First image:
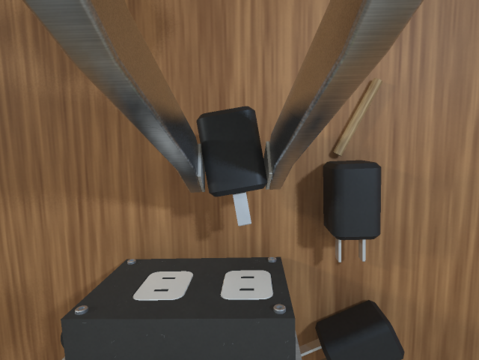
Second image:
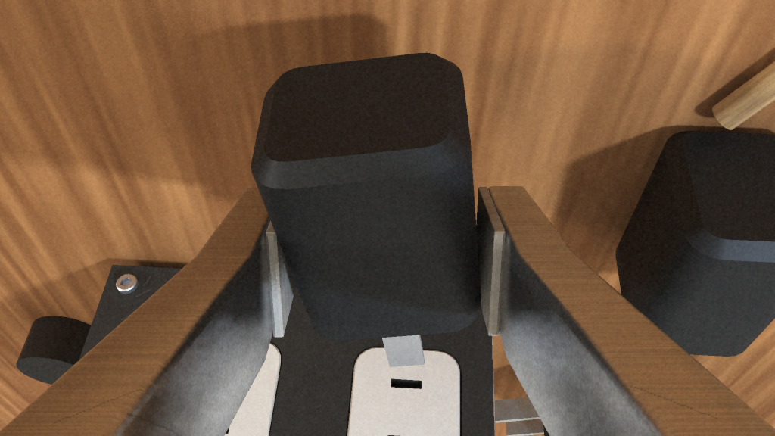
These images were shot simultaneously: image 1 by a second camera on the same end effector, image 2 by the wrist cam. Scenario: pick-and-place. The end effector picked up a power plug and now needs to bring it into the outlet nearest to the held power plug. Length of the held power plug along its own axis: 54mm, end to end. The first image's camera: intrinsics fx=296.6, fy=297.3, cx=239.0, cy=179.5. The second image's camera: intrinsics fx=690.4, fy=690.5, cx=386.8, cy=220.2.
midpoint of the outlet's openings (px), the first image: (247, 283)
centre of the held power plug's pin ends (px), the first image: (244, 222)
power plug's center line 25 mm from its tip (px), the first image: (235, 172)
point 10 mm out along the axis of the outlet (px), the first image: (246, 263)
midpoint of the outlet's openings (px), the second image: (404, 411)
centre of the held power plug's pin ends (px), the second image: (406, 333)
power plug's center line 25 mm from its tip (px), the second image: (388, 247)
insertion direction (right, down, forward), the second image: [0.00, 0.59, 0.81]
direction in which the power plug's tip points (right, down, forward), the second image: [0.14, 0.67, 0.73]
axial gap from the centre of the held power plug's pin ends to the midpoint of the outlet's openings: 29.1 mm
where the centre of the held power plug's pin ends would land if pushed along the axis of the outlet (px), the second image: (403, 393)
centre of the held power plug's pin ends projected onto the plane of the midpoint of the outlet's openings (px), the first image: (246, 279)
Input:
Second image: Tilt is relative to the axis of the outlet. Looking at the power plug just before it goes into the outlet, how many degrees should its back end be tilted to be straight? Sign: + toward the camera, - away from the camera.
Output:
+6°
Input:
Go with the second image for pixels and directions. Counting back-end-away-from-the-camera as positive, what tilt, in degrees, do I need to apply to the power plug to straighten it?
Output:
-6 degrees
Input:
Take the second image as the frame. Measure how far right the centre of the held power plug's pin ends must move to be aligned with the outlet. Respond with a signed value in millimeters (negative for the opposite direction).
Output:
0.4
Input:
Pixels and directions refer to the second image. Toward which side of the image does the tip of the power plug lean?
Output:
Right
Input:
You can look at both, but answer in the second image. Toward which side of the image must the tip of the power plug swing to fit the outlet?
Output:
Left
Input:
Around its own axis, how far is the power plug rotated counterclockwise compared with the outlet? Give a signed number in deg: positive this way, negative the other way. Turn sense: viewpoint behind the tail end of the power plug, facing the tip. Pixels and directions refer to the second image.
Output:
4
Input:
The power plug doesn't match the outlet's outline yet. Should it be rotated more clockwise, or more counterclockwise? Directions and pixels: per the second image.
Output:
It should be rotated more clockwise.
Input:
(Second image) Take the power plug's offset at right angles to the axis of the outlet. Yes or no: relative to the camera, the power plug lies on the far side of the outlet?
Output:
Yes
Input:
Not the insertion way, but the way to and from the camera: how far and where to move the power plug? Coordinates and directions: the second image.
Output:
4.1 mm closer to the camera
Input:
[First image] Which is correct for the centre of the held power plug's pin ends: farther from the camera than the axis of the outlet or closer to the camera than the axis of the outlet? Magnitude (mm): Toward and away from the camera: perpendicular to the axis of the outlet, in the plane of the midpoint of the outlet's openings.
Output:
4.1 mm farther
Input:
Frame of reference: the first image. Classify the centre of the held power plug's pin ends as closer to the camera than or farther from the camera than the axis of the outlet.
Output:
farther
